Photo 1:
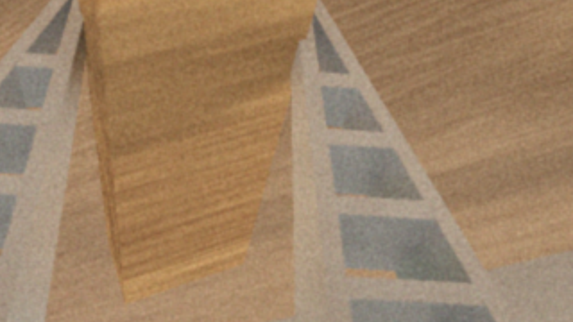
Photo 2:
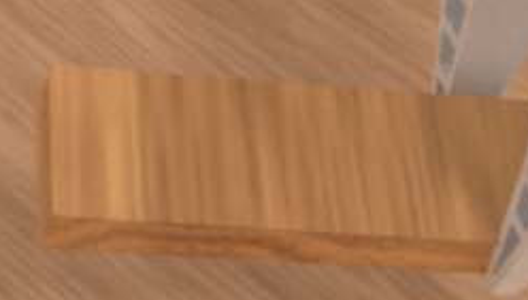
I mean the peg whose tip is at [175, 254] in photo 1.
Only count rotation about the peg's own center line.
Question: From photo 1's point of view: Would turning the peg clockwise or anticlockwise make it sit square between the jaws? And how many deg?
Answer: 22.0° clockwise

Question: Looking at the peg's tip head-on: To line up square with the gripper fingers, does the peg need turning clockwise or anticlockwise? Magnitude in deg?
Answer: 22.0° anticlockwise

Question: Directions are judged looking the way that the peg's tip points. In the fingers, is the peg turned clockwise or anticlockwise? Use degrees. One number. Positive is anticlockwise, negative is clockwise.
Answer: 22.0

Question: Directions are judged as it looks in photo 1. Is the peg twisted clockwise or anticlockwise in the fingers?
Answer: anticlockwise
